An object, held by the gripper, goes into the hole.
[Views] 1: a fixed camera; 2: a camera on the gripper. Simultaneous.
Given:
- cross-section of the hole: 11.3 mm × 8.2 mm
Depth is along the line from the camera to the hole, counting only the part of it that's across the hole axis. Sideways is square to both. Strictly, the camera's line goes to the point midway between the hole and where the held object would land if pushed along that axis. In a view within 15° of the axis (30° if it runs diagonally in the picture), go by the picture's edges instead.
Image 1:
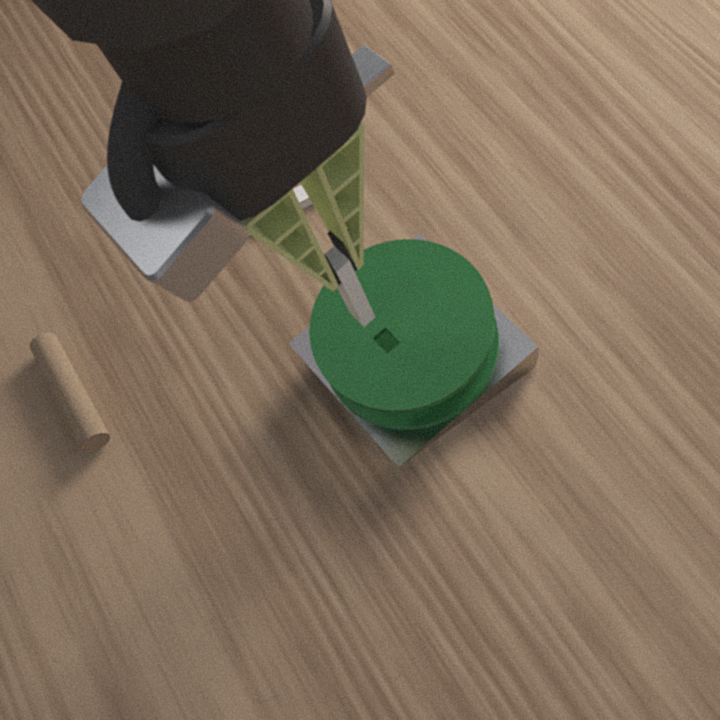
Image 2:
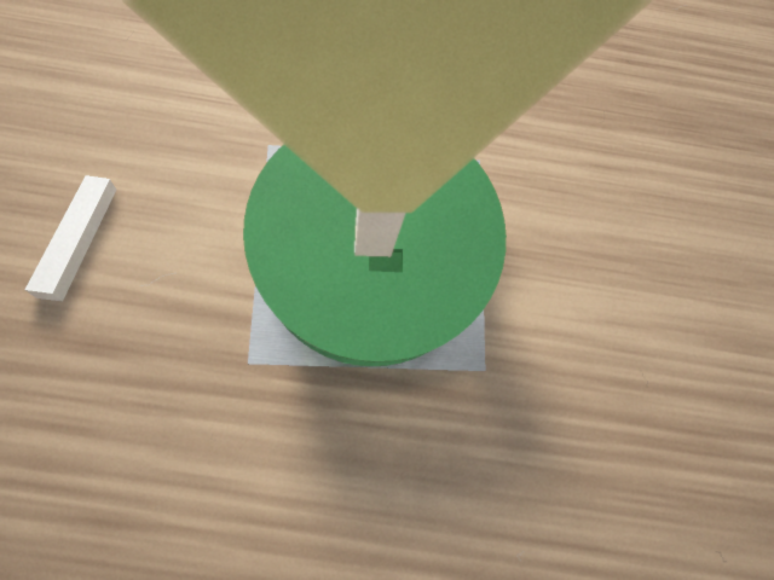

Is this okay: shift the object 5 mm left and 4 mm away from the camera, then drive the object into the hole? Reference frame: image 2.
Not yet. That move goes the wrong way. Move the object 5 mm right and 4 mm away from the camera. Then push it straight in.

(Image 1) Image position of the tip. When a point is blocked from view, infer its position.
[362, 315]

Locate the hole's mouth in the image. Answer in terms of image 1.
[386, 340]

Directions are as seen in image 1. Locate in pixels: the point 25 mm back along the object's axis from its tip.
[350, 290]

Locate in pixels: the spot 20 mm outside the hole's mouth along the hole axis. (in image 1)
[378, 323]

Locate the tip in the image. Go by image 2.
[373, 244]

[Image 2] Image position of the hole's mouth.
[385, 259]

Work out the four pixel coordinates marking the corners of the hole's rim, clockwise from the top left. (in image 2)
[369, 247], [402, 249], [402, 272], [368, 270]

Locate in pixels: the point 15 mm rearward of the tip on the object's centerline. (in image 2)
[376, 224]

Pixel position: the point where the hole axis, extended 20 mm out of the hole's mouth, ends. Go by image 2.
[392, 240]

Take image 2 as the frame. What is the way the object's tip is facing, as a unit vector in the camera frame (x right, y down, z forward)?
[-0.09, 0.23, 0.97]

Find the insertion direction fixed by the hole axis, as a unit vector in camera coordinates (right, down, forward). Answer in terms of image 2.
[-0.09, 0.23, 0.97]

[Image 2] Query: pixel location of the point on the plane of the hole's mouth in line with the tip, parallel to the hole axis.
[368, 268]

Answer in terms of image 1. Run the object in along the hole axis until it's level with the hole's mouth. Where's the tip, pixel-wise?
[373, 336]
